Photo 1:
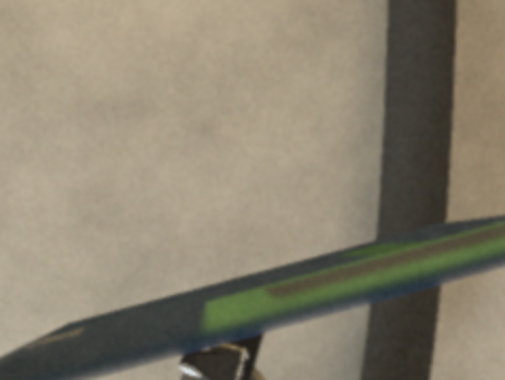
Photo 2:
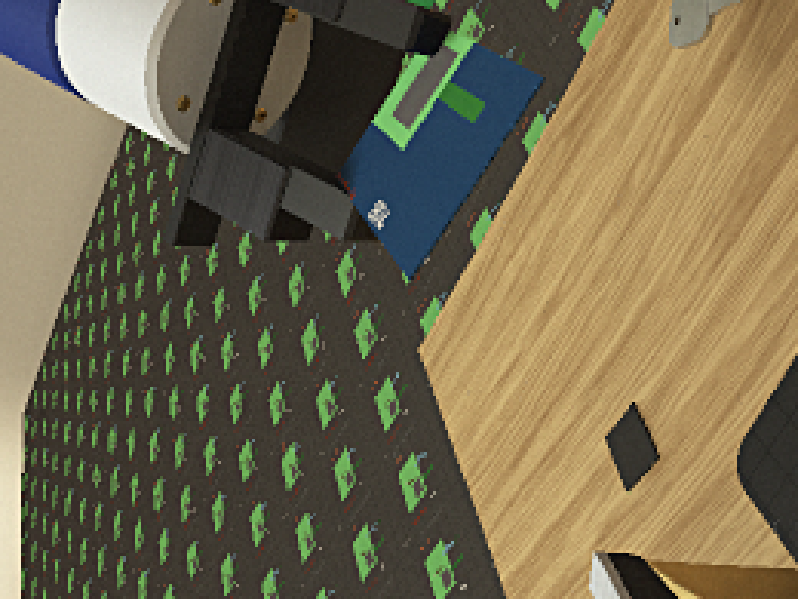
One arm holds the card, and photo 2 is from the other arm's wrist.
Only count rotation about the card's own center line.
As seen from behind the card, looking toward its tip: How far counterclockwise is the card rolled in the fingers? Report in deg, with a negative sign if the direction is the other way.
+15.6
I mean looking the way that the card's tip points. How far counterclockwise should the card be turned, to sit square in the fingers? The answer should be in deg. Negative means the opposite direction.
-15.6
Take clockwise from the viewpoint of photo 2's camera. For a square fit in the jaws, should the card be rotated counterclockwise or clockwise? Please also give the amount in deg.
15.6 degrees counterclockwise
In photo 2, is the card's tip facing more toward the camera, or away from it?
Toward
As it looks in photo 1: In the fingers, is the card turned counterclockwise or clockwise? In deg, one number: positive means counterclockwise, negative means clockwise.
+15.6
